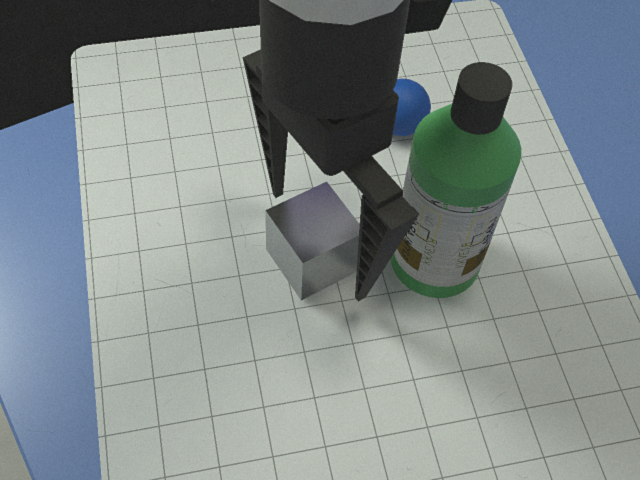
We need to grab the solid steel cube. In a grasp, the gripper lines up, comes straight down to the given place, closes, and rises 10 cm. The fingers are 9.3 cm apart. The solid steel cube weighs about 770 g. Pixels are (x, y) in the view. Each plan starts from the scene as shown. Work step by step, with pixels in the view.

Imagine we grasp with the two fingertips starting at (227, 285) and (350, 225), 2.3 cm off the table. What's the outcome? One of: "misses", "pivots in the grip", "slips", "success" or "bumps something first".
Way in: clear.
The fingers overlap it by 2.4 cm from their tips.
Width at the pads: 4.6 cm
Once gripped, the pads press on it head-on.
Weight: about 770 g
Center of mass: (313, 241), 0.1 cm horizontally from the middle of where it's gripped
The pads can hold that.
Answer: success

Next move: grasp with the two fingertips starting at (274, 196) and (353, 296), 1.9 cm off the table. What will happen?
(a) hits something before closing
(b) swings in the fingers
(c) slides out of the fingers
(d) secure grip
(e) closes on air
Way in: clear.
The fingers overlap it by 2.7 cm from their tips.
Width at the pads: 4.6 cm
Once gripped, the pads press on it head-on.
Weight: about 770 g
Center of mass: (313, 241), 0.1 cm horizontally from the middle of where it's gripped
The pads can hold that.
Answer: d

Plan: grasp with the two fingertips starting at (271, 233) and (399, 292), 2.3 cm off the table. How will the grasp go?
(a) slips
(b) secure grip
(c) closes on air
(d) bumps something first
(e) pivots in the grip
Way in: a finger hits the solid steel cube at (273, 210).
Answer: d

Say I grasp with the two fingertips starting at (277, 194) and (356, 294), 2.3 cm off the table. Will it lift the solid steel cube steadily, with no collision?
Way in: clear.
The fingers overlap it by 2.4 cm from their tips.
Width at the pads: 4.6 cm
Once gripped, the pads press on it head-on.
Weight: about 770 g
Center of mass: (313, 241), 0.1 cm horizontally from the middle of where it's gripped
The pads can hold that.
Answer: Yes.

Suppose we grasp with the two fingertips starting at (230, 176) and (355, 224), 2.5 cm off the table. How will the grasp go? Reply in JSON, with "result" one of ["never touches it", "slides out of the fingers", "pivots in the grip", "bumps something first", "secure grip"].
Way in: clear.
The fingers overlap it by 2.1 cm from their tips.
They meet a corner or a slope.
That's too steep for friction to hold.
Answer: {"result": "slides out of the fingers"}

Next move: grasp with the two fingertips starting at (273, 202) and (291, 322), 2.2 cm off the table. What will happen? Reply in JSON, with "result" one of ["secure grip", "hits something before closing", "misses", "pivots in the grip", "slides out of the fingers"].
Way in: clear.
The fingers overlap it by 2.4 cm from their tips.
They meet a corner or a slope.
That's too steep for friction to hold.
Answer: {"result": "slides out of the fingers"}

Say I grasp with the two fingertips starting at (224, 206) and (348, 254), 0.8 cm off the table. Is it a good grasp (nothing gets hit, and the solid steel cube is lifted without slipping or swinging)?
Way in: a finger hits the solid steel cube at (350, 225).
Answer: No.

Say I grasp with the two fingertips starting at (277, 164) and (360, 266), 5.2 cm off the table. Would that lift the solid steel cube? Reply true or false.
Way in: clear.
Between the pads: nothing. They close 0.6 cm short of it.
Answer: false
